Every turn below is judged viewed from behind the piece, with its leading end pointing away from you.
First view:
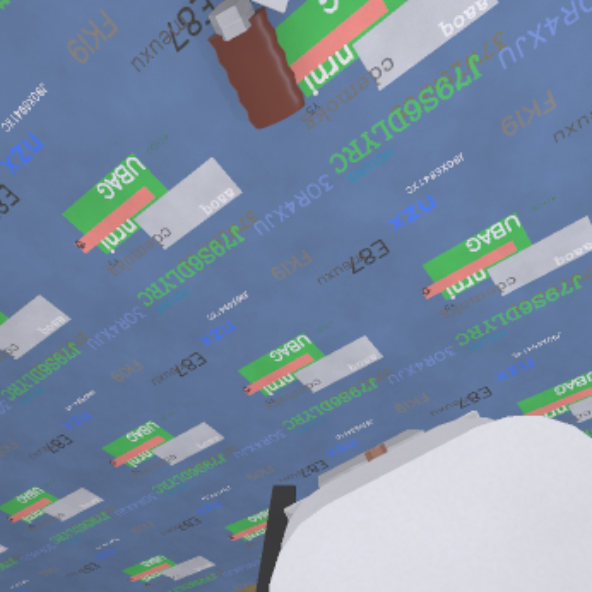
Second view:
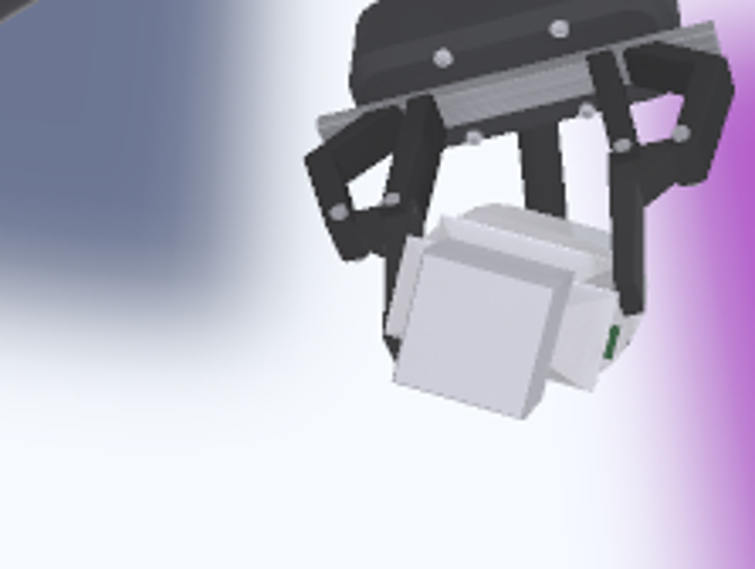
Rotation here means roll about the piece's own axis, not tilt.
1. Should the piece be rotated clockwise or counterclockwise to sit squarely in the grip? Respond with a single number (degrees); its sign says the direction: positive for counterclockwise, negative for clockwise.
-28

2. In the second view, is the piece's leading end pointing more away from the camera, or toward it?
Toward
